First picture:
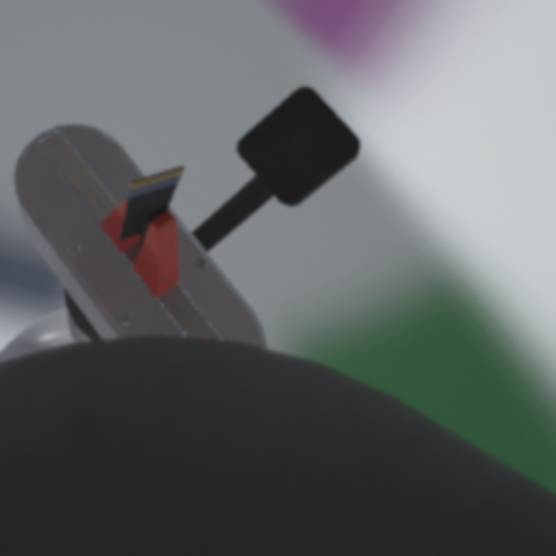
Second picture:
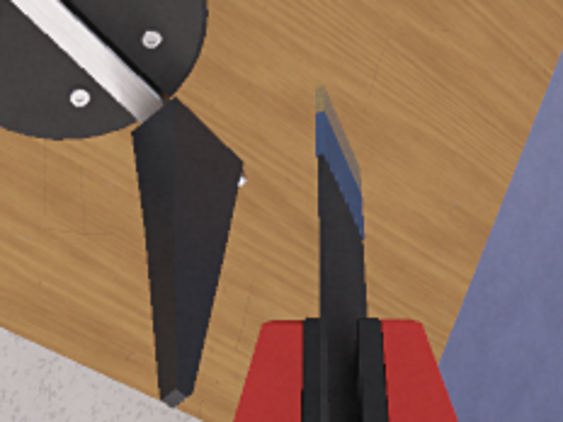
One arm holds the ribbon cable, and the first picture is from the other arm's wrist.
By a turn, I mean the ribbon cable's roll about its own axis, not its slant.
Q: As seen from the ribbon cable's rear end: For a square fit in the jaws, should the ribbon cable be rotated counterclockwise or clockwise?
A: clockwise
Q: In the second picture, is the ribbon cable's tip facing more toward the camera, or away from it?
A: away
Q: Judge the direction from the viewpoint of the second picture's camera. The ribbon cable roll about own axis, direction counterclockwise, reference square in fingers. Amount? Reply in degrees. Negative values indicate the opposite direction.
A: 18
